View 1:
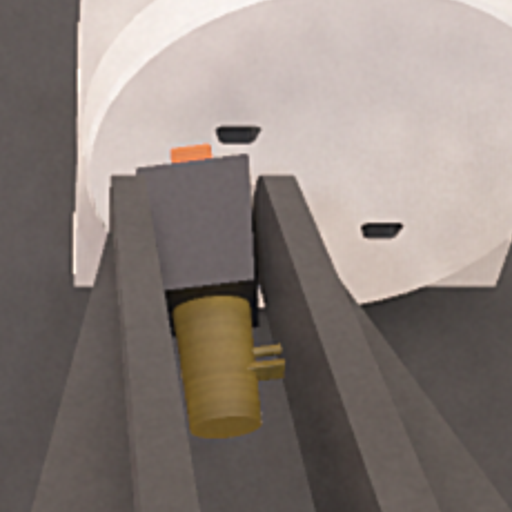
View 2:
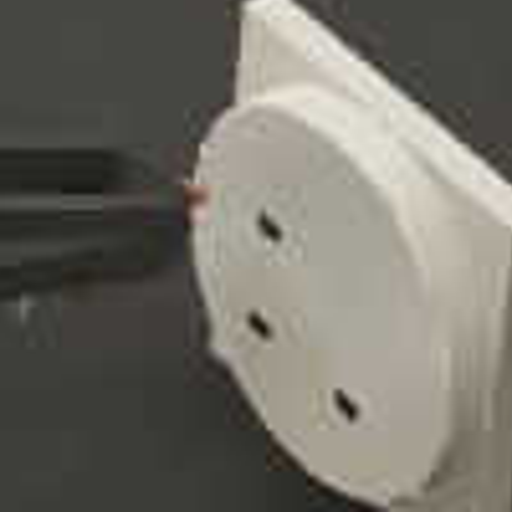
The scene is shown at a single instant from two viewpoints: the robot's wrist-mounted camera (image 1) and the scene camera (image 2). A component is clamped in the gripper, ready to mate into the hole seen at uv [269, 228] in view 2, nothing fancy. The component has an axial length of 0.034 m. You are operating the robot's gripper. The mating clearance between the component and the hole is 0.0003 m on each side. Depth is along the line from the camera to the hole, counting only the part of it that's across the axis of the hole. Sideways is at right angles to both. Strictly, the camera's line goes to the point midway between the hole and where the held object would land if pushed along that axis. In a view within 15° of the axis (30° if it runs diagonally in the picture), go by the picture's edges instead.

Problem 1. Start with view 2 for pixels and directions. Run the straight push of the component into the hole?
No. Tilt the component's rear end 5° down in the image and 5° away from the camera, pivoting on its tip. Twist it 10° clockwise, as seen from its rear end. Move the component 7.9 mm down in the image. Then guide it straight in.
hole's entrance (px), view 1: [237, 135]
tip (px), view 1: [191, 153]
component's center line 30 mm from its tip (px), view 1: [220, 385]
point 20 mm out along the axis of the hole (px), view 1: [257, 286]
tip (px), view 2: [198, 191]
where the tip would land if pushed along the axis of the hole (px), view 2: [244, 170]
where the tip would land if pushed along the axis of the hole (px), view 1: [185, 100]
